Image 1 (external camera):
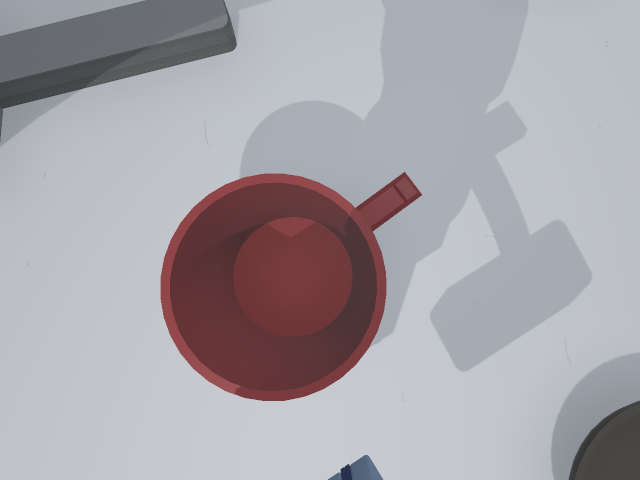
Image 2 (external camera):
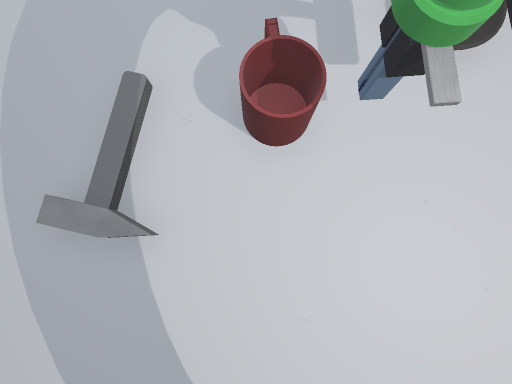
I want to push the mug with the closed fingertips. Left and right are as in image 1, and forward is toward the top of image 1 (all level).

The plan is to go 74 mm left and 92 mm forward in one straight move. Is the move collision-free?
No
